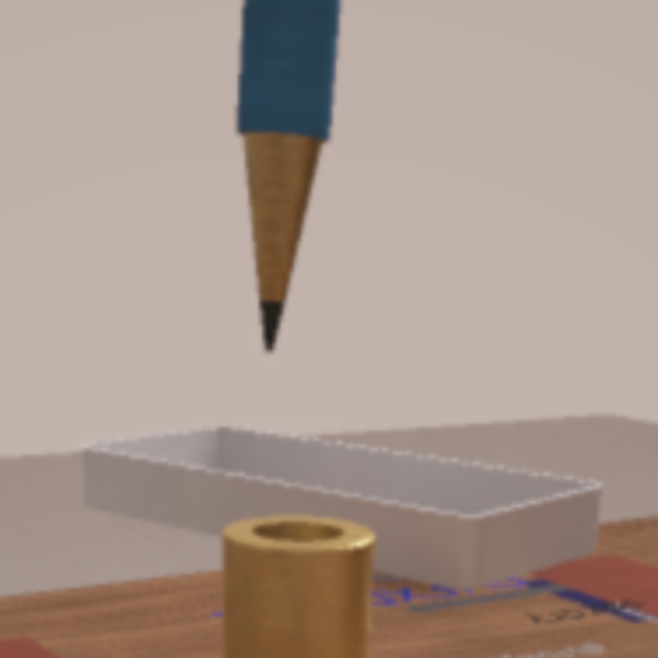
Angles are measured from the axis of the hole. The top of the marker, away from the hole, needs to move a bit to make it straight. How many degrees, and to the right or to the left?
3° to the left
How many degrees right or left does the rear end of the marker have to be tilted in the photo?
3° left.
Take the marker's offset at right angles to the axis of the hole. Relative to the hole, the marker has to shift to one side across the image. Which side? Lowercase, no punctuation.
right
